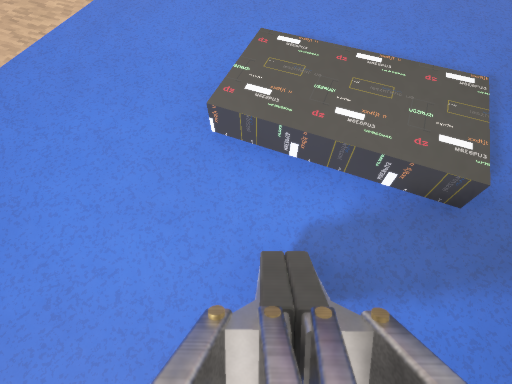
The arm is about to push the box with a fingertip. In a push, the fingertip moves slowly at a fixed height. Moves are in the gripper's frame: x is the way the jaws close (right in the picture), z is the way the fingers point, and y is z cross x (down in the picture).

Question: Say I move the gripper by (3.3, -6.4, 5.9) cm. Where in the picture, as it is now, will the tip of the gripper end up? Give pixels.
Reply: (334, 130)

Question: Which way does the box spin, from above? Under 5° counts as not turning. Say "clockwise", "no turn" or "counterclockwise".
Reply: no turn

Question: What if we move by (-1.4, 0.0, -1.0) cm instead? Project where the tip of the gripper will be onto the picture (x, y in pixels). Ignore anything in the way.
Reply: (249, 291)

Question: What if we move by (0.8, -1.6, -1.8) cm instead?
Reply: (311, 264)

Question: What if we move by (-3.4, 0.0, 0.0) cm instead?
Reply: (205, 278)
